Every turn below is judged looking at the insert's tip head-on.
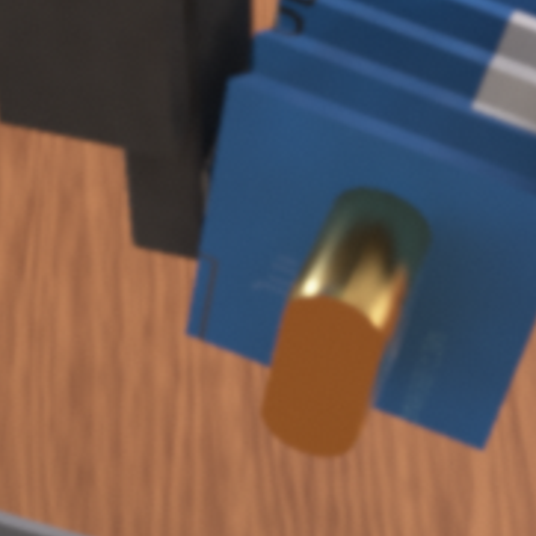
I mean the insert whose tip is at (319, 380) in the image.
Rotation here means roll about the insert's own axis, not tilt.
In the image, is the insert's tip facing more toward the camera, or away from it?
Toward
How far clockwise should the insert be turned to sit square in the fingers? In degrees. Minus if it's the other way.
-10
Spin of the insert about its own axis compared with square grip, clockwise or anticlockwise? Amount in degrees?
Clockwise, 10°
